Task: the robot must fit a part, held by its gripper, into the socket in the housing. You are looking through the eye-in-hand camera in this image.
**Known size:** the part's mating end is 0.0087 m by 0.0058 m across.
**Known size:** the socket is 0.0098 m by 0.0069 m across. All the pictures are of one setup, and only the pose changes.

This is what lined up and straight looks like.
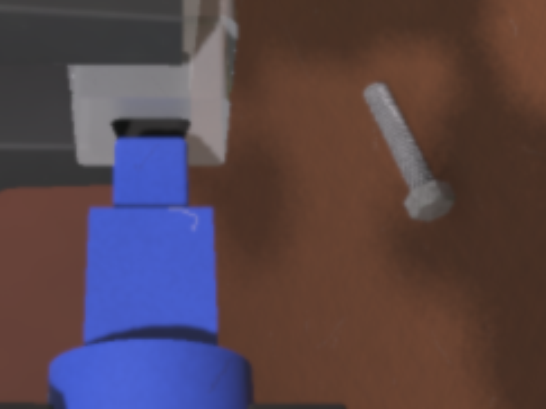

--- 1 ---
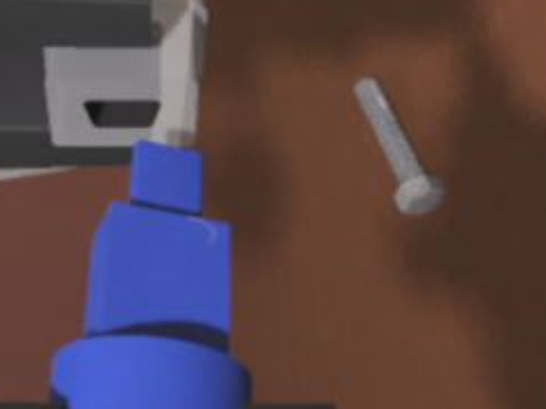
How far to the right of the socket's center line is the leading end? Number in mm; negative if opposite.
+5
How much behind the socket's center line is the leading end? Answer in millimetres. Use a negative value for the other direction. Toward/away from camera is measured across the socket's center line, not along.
-1
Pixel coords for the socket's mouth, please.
[122, 114]
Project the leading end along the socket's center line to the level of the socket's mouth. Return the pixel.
[163, 111]
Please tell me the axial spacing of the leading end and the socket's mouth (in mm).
6 mm

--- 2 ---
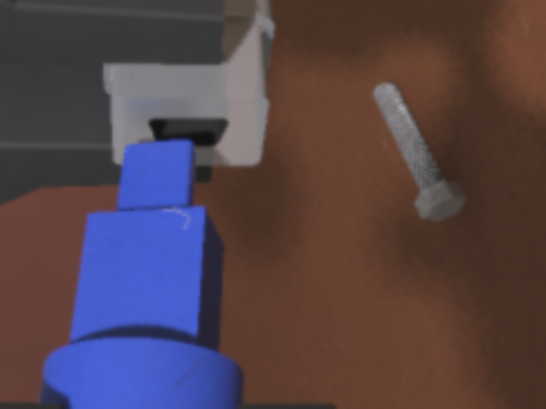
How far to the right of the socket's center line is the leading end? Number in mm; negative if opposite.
-3
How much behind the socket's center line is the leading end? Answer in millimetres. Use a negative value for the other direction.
+1
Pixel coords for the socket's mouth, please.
[188, 132]
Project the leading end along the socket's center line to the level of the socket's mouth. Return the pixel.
[164, 134]
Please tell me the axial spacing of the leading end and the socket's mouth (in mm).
3 mm

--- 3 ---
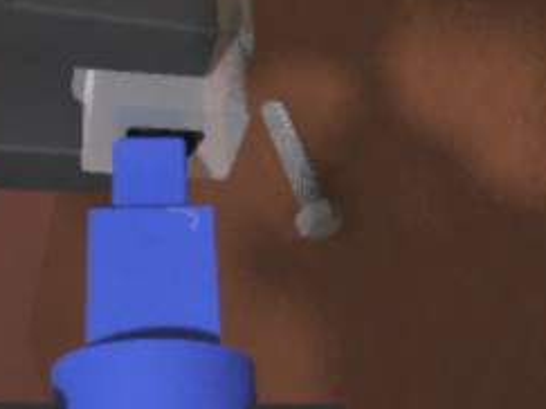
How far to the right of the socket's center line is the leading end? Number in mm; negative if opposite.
-2
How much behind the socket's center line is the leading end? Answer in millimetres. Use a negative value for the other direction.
-1
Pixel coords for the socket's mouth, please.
[163, 143]
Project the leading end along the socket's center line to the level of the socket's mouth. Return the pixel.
[148, 141]
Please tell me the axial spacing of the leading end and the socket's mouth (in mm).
1 mm
